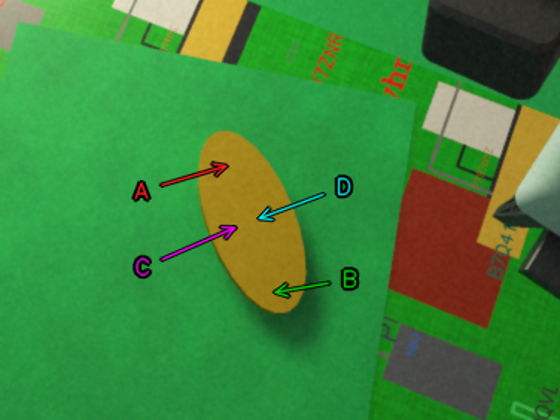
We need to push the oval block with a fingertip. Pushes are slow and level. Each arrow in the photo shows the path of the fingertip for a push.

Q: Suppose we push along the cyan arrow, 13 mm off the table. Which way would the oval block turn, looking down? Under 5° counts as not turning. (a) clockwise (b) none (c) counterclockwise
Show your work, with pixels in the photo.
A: The push goes from (323, 194) to (259, 218).
In the photo, it goes mostly left.
The center of mass is at (249, 222).
The push's line passes through the center of mass.
Pushing left, through the center of mass, slides it with almost no turn.
Answer: b
